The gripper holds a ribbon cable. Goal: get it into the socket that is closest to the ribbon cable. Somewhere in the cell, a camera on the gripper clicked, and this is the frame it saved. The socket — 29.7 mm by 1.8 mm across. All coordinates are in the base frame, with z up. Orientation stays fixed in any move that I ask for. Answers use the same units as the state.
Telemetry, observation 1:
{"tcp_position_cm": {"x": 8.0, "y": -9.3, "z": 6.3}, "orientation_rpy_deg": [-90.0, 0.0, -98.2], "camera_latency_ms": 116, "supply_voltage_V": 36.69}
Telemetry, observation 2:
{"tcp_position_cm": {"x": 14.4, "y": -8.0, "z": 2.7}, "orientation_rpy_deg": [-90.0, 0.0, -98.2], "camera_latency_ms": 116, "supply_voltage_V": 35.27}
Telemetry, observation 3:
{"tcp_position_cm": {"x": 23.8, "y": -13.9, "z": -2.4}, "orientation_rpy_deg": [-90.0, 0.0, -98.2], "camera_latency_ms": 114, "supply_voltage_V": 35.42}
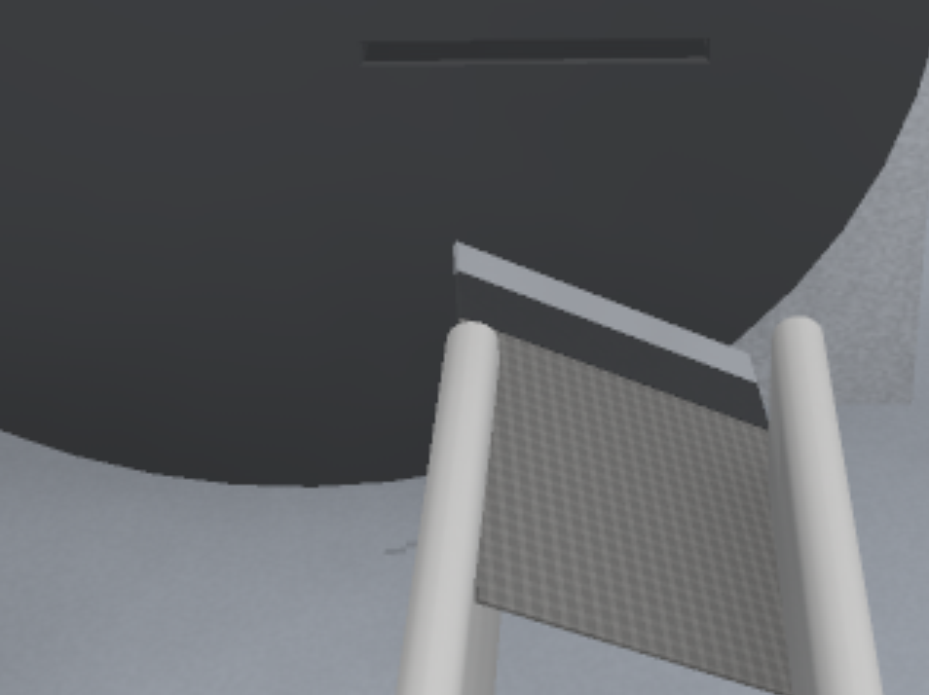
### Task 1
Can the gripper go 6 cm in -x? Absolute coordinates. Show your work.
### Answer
Now at {"x": 23.8, "y": -13.9, "z": -2.4}
Move by {"x": -6.0, "y": 0.0, "z": 0.0}
x: 23.8 - 6.0 = 17.8
y: -13.9 + 0.0 = -13.9
z: -2.4 + 0.0 = -2.4
=> {"x": 17.8, "y": -13.9, "z": -2.4}
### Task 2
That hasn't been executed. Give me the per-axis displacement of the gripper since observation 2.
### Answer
{"x": 9.4, "y": -5.9, "z": -5.1}
